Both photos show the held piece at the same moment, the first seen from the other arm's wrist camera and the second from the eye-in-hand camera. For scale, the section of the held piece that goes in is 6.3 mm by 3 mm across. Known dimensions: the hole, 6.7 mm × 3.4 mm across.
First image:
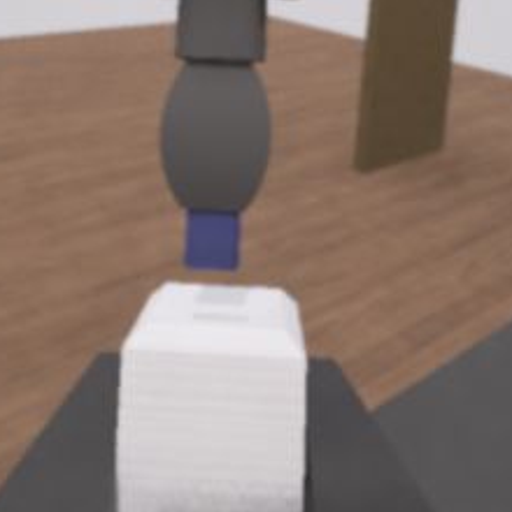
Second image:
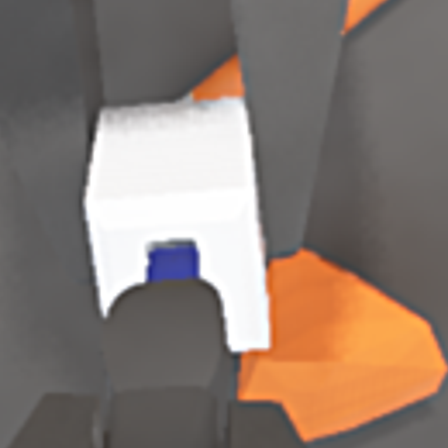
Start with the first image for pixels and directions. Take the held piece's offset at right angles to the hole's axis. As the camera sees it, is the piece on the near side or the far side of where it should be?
the near side
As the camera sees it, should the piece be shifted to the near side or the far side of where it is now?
the far side
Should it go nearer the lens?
No
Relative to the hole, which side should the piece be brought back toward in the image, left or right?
Right
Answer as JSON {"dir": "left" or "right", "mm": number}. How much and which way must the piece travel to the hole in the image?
{"dir": "right", "mm": 1.2}
